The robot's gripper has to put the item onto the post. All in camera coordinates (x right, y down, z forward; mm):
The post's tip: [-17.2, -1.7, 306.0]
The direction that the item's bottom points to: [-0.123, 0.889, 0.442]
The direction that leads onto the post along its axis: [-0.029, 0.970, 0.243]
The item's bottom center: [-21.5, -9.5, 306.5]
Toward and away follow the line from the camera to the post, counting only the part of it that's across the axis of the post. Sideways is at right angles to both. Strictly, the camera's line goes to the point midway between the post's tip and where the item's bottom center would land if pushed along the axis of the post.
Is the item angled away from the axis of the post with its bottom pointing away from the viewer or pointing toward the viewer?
away
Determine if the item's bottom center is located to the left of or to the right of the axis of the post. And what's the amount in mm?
left, 4 mm
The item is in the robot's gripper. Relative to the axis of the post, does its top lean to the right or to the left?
right
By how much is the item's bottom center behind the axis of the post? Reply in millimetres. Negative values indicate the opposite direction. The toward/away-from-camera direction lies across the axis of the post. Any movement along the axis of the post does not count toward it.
3
